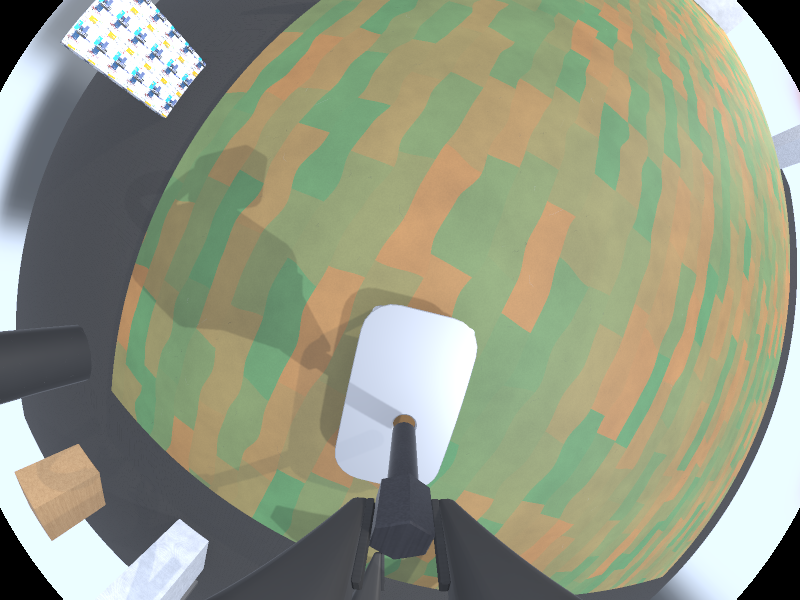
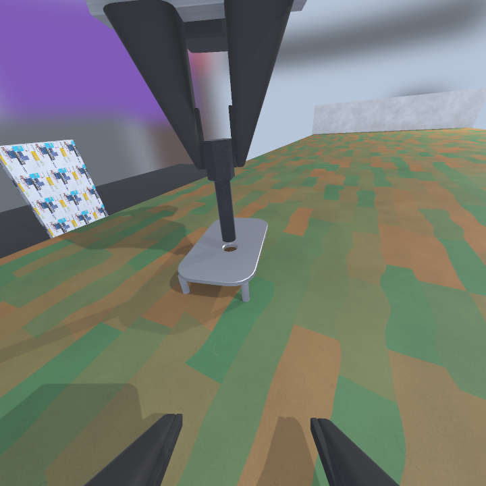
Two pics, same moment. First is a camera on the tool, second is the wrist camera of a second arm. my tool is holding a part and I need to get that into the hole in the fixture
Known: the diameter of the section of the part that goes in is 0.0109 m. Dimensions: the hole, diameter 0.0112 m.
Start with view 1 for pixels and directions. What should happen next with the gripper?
It's lined up and straight, so guide it straight in.
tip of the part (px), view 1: (403, 432)
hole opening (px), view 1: (404, 425)
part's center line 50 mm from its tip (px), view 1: (402, 500)
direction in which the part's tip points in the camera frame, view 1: [0.02, -0.01, 1.00]
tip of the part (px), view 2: (229, 238)
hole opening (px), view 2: (230, 247)
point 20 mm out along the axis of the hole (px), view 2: (227, 224)
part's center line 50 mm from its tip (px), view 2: (221, 172)
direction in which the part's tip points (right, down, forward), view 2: [0.07, 0.84, 0.53]
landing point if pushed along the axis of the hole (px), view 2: (230, 247)
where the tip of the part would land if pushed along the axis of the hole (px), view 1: (404, 425)
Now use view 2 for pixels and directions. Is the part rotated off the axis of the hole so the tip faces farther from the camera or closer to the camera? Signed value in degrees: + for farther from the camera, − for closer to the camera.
0.0
